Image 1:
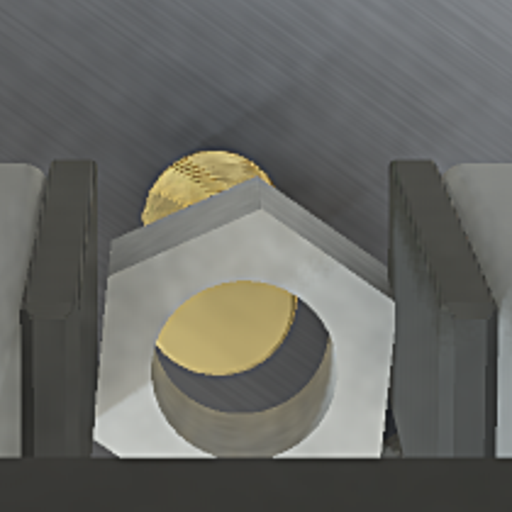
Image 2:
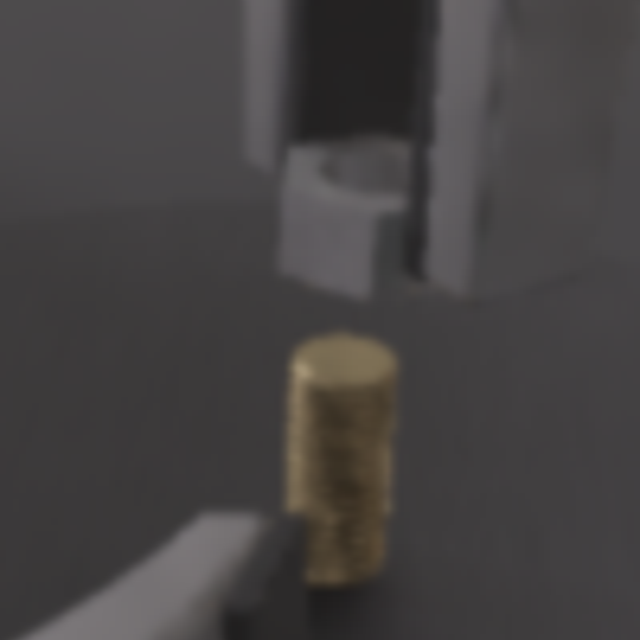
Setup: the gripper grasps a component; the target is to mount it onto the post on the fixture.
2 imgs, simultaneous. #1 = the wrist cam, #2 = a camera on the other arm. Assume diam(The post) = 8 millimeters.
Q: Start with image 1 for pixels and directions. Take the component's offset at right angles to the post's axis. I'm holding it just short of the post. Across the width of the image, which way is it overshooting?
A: To the right.
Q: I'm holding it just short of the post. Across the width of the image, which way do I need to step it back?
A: To the left.
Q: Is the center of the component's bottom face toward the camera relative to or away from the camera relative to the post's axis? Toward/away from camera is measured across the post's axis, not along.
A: toward
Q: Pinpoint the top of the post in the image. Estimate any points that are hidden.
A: (218,301)
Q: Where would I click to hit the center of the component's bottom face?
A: (240,328)
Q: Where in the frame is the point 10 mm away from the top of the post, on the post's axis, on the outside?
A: (222,359)
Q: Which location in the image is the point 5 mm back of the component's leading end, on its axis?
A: (243,359)
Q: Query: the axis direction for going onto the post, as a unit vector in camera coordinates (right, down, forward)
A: [0.00, -0.14, 0.99]
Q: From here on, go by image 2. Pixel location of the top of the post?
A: (345,359)
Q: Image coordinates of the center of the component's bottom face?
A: (369,259)
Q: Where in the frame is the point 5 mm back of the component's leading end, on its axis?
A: (374,195)
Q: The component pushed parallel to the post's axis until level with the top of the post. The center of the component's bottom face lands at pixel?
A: (362,361)
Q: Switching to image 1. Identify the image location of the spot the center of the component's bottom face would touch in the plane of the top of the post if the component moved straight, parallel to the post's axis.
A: (236,282)
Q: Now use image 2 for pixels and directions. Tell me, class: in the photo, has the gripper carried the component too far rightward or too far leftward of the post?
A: It has carried it too far rightward.
